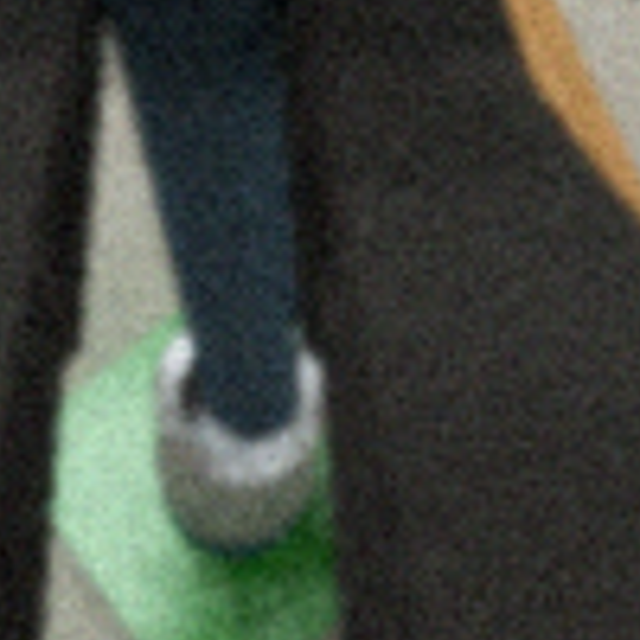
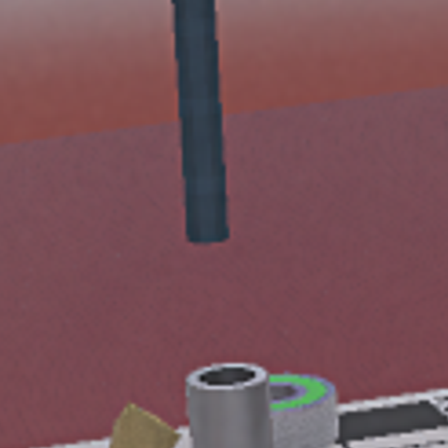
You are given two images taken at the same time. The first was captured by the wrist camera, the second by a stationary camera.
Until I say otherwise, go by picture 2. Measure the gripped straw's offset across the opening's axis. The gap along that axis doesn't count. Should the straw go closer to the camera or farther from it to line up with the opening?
Farther

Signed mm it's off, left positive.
1 mm

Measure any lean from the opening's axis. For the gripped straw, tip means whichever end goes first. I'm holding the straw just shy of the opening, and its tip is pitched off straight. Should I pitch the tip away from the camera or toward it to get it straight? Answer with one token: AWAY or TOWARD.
AWAY
